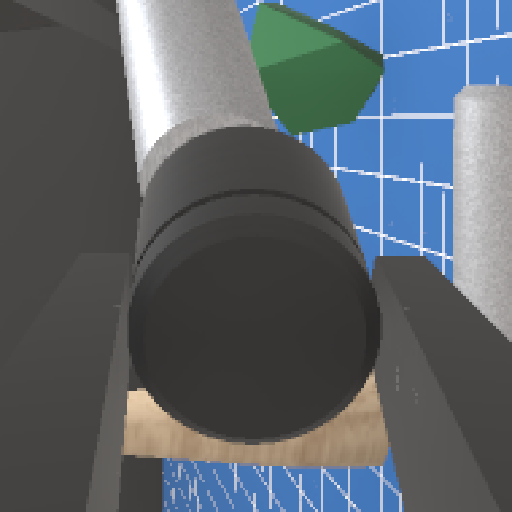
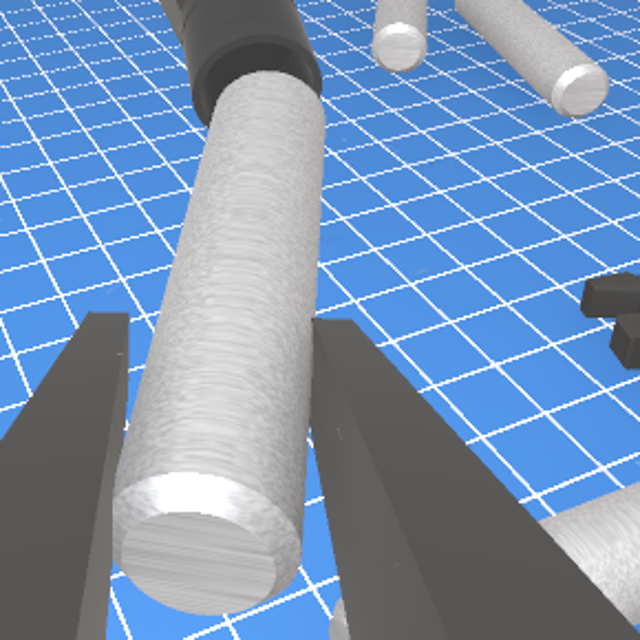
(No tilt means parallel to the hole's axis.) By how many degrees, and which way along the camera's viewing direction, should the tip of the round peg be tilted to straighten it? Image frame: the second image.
11° toward the camera

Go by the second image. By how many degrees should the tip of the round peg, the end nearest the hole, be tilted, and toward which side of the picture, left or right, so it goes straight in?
11° to the left

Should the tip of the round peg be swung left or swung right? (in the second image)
It should be swung left.

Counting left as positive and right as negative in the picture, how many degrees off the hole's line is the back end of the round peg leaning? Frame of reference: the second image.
11°

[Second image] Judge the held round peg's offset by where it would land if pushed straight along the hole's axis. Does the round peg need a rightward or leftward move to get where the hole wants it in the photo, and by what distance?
Leftward, 0.9 mm

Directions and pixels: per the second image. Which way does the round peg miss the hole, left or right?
right

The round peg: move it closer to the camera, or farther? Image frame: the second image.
Farther

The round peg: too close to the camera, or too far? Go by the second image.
Too close

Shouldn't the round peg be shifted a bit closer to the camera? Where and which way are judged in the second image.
No
